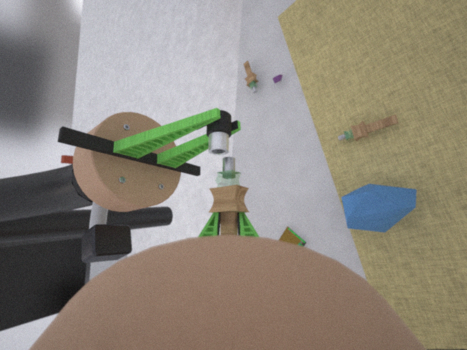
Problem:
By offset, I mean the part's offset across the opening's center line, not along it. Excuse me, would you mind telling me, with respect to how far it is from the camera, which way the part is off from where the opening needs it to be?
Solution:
Too far from the camera
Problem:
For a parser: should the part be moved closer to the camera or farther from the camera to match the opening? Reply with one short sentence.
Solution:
It should be moved closer to the camera.
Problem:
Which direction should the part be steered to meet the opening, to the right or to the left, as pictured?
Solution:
It should be steered to the left.
